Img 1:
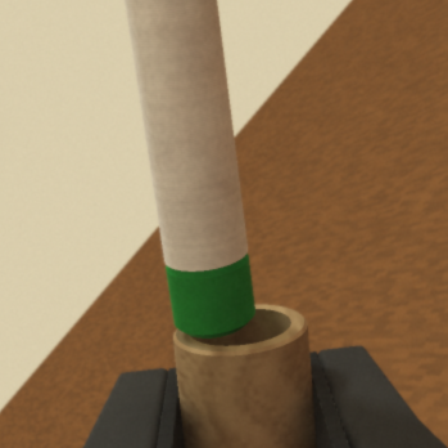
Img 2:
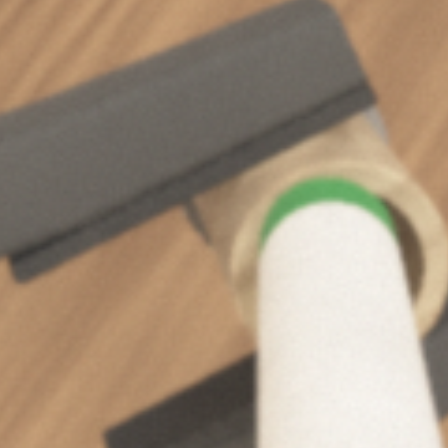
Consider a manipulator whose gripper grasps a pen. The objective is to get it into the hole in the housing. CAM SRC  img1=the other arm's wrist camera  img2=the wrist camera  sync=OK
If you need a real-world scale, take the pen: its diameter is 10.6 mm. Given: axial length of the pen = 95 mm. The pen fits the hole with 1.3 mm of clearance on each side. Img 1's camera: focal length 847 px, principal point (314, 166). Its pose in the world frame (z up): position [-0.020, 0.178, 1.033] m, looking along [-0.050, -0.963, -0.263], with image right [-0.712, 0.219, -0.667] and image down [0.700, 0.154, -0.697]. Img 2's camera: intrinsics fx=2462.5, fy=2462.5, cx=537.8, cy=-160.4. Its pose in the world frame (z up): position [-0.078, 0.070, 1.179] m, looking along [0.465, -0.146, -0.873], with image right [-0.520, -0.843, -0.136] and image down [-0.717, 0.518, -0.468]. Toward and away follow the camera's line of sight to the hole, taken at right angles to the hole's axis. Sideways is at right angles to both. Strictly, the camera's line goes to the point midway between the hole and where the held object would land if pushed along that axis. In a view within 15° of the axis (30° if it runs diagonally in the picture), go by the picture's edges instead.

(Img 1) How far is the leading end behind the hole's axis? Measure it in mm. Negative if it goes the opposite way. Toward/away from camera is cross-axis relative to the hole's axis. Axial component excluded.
-0.1
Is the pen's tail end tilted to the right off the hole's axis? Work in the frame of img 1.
No
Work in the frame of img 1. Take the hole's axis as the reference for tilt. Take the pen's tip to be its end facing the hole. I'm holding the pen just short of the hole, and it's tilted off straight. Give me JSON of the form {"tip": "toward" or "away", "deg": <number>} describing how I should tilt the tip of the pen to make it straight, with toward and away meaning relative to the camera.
{"tip": "toward", "deg": 5.9}
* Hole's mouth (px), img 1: (240, 326)
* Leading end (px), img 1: (215, 322)
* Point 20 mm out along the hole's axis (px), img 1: (227, 175)
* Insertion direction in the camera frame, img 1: [0.07, 0.98, 0.17]
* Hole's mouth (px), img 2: (342, 270)
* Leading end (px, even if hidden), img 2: (326, 239)
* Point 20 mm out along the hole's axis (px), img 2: (383, 343)
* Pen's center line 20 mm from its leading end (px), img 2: (334, 313)
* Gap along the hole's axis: 0.9 mm
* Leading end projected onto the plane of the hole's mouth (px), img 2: (324, 236)
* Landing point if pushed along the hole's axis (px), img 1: (216, 329)
